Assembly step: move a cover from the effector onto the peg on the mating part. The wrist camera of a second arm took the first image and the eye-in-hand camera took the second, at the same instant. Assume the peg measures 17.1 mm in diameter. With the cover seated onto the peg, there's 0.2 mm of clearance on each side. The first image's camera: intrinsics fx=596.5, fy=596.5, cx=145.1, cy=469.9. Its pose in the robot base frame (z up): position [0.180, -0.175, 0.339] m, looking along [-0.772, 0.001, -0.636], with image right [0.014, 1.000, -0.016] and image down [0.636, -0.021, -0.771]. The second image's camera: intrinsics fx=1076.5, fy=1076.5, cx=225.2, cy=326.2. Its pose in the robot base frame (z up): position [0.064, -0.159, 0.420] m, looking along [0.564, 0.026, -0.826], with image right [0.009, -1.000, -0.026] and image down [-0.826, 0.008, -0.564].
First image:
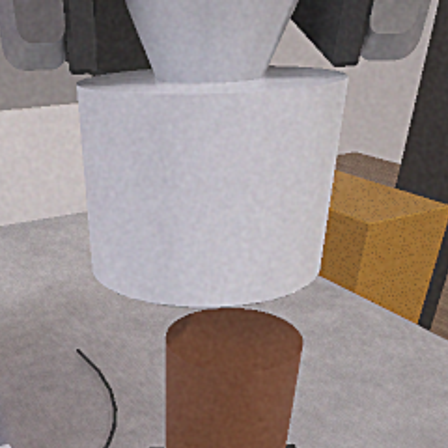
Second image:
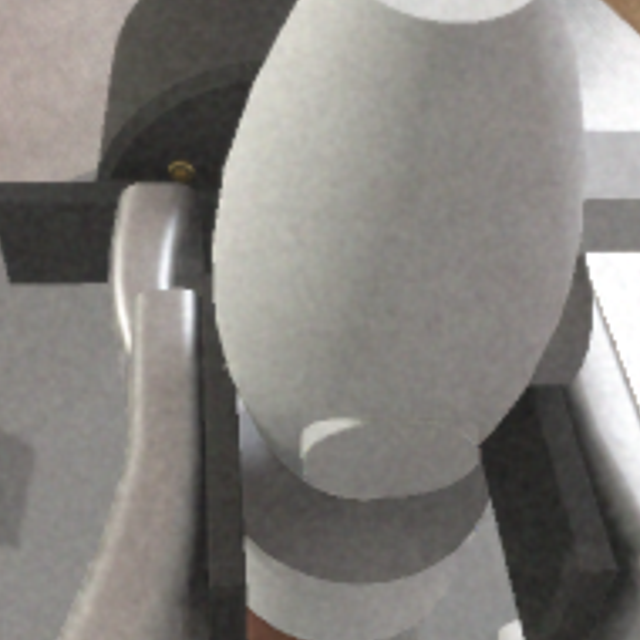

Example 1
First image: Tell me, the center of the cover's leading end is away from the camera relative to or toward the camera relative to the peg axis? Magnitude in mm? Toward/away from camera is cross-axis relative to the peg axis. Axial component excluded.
Away, 0.4 mm

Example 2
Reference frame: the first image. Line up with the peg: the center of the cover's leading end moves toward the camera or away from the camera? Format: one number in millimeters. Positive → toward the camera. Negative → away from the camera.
+0.4

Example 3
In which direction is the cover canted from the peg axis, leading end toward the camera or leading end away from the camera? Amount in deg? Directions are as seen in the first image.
Toward, 2 deg

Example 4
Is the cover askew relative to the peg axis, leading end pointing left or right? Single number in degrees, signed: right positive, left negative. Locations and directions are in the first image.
+1

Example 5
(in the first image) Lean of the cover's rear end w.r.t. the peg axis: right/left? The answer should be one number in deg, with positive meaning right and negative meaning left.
-1
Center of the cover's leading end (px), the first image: (204, 264)
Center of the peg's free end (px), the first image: (233, 337)
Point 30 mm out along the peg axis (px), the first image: (258, 42)
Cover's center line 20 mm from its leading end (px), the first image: (210, 56)
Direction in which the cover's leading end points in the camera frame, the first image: [0.03, 0.79, 0.62]
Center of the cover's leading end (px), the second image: (336, 523)
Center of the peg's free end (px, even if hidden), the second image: (296, 549)
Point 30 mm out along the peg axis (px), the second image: (305, 416)
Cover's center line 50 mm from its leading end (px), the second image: (392, 233)
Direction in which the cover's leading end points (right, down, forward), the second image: [0.01, 0.54, 0.84]
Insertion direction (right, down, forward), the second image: [0.02, 0.57, 0.82]
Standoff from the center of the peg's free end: 8.9 mm
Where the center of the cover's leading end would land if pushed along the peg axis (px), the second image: (331, 557)
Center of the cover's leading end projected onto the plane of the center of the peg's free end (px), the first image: (201, 334)

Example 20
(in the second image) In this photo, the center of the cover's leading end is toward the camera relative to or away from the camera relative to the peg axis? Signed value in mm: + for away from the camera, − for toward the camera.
-0.4
